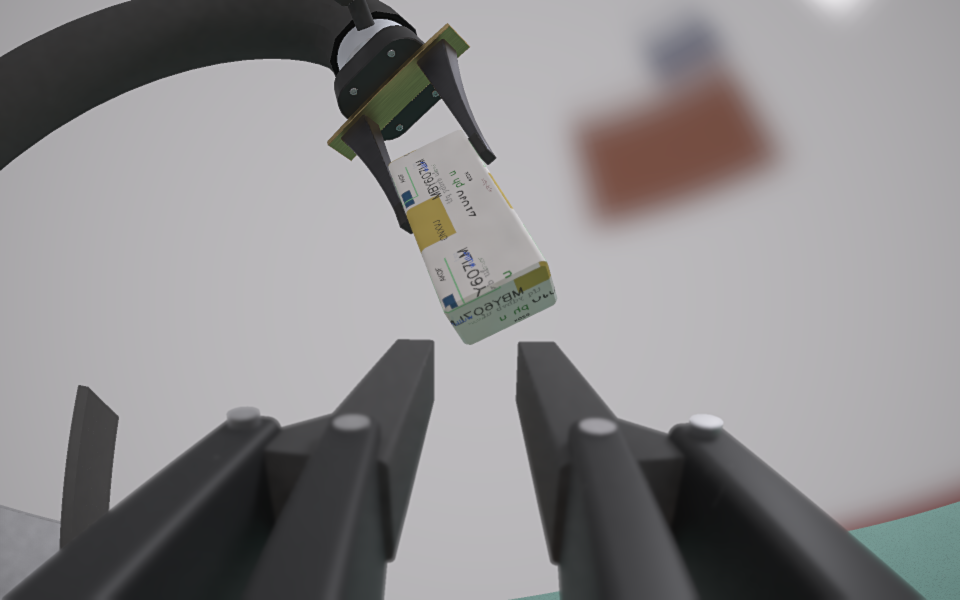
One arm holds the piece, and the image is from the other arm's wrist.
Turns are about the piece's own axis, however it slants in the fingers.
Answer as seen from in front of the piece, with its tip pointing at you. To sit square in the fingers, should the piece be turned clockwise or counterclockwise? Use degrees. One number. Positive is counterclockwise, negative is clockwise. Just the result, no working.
+21

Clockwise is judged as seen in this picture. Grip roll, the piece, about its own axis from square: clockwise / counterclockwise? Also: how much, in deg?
Clockwise, 21 degrees

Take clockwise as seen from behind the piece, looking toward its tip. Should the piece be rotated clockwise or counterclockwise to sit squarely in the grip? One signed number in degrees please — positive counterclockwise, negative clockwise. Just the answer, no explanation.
-21

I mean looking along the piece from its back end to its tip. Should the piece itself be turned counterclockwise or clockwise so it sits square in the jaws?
Clockwise

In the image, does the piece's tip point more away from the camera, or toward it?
Toward
